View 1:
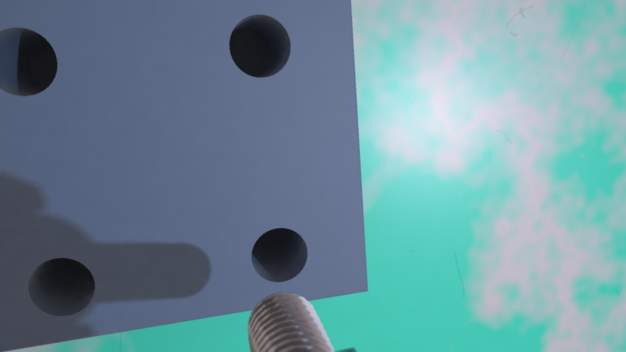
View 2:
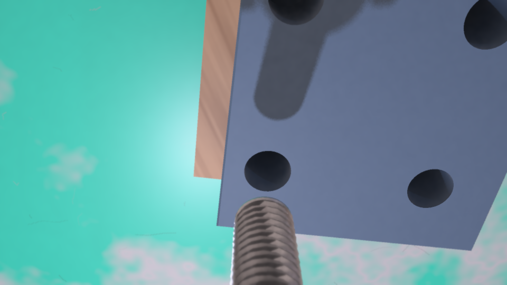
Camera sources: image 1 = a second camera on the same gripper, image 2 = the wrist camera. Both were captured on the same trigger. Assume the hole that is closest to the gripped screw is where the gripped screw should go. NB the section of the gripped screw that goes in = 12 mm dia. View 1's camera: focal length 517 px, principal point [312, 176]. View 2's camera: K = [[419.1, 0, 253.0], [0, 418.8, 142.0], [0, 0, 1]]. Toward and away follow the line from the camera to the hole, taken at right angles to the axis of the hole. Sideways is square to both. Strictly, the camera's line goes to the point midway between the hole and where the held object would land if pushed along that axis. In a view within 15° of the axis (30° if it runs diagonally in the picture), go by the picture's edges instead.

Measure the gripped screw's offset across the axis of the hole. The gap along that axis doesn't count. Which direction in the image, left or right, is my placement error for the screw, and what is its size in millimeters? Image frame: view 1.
Left, 4.5 mm
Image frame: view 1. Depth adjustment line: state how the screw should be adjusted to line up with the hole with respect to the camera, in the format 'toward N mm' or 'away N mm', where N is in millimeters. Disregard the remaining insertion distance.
toward 1.2 mm
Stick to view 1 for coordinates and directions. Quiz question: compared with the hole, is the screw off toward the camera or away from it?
Away from it
